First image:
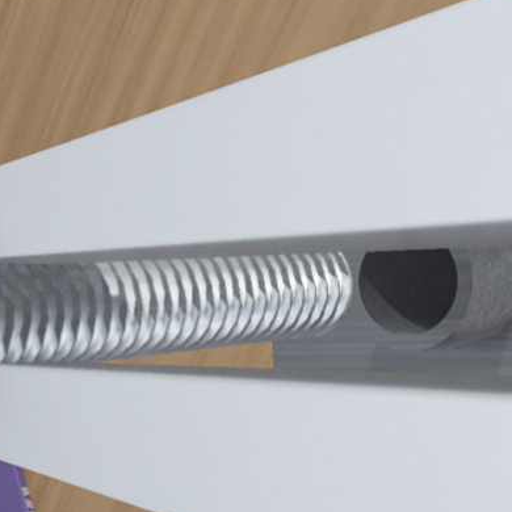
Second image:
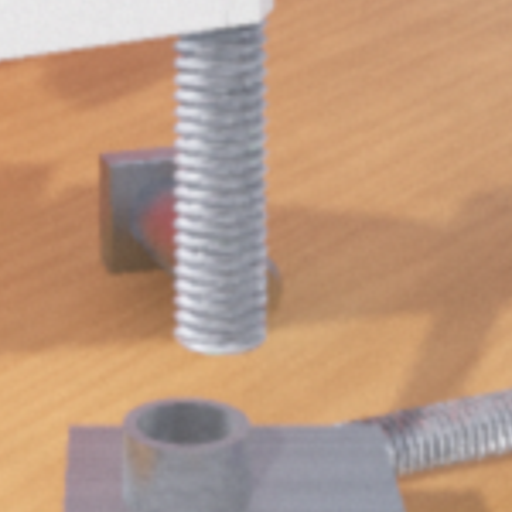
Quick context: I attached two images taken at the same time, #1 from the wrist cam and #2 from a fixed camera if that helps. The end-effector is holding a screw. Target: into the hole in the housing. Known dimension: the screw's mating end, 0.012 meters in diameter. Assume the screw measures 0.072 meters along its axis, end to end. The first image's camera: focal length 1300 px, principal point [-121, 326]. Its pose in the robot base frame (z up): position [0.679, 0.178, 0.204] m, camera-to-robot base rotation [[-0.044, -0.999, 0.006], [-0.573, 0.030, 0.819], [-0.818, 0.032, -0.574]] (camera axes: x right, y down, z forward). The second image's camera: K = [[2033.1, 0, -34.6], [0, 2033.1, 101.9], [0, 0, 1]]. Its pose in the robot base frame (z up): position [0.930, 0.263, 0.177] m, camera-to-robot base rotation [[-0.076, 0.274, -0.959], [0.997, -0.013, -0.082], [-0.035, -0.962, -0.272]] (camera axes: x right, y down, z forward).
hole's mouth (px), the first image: [406, 281]
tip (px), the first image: [312, 285]
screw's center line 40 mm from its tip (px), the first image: [61, 306]
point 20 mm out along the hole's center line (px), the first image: [300, 283]
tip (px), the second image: [221, 340]
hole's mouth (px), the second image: [186, 423]
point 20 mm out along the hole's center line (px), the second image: [185, 281]
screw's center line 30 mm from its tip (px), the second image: [220, 116]
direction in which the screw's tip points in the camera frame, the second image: [0.03, 0.97, 0.24]
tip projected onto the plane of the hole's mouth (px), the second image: [221, 423]
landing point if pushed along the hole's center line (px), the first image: [372, 284]
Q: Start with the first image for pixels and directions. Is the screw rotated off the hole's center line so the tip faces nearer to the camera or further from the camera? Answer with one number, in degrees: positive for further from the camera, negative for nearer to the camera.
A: 0
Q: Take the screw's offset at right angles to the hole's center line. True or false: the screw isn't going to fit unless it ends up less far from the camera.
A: True
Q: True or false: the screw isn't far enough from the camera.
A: False
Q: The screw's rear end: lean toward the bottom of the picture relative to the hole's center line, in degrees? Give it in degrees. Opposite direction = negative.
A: 2
